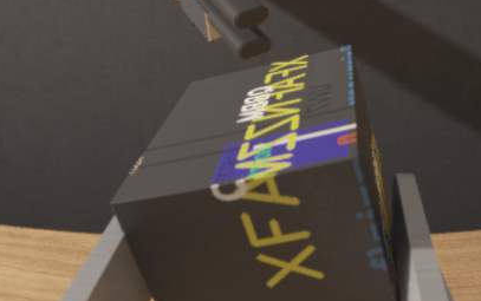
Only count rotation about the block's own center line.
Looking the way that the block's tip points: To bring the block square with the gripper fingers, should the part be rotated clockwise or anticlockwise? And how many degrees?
Clockwise, 14°
